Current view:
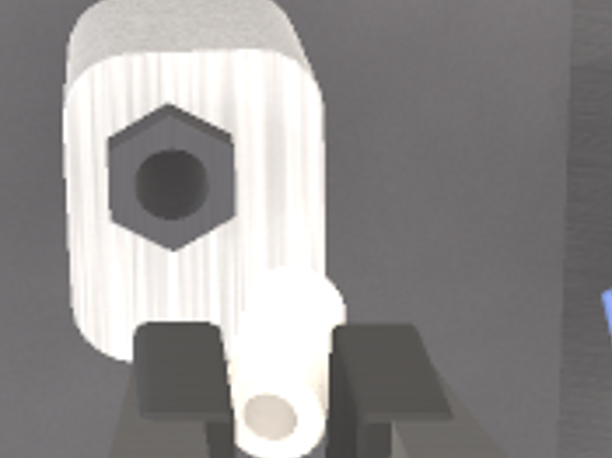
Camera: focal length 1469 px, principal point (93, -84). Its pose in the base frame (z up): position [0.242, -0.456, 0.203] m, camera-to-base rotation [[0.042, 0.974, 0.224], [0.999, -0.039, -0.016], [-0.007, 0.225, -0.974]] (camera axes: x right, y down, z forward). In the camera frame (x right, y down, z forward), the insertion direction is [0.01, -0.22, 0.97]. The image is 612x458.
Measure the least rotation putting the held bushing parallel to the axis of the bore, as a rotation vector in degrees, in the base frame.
[-15, -5, 0]
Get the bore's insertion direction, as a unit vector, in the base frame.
[0.00, 0.00, -1.00]
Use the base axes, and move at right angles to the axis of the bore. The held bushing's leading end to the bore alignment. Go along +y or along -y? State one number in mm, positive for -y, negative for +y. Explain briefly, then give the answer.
Move right ≈ -10.5 mm, along [-0.15, 0.99, 0.00]
Move to the far side ≈ 4.2 mm, along [0.99, 0.15, 0.00]
y: -10.5 × 0.99 + 4.2 × 0.15 = -9.8 mm
Answer: +9.8
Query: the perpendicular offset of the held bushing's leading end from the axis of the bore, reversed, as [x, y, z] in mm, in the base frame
[5.7, -9.7, 0.0]
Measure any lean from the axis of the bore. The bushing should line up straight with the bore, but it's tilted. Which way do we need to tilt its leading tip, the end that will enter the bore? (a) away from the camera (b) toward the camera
a
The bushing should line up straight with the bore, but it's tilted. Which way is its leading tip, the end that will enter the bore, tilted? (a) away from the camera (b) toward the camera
b
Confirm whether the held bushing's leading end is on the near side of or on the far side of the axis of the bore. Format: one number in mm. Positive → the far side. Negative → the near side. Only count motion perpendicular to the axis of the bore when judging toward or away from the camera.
-4.2
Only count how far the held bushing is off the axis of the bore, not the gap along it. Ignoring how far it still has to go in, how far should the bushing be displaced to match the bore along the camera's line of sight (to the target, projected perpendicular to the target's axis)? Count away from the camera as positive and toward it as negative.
+4.2 mm
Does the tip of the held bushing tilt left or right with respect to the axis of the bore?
Right
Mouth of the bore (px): (171, 184)
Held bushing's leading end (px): (296, 308)
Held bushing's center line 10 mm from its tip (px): (280, 372)
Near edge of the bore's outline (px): (165, 149)
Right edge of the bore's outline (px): (209, 178)
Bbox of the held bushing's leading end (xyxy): [248, 266, 344, 350]
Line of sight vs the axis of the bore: 23 degrees
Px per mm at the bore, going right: 8.2
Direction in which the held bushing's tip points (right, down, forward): [0.26, -0.30, 0.92]
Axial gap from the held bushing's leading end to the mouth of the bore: 42.5 mm
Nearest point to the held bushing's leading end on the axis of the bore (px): (192, 367)
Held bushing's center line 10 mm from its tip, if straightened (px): (311, 365)
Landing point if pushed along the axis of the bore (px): (251, 138)
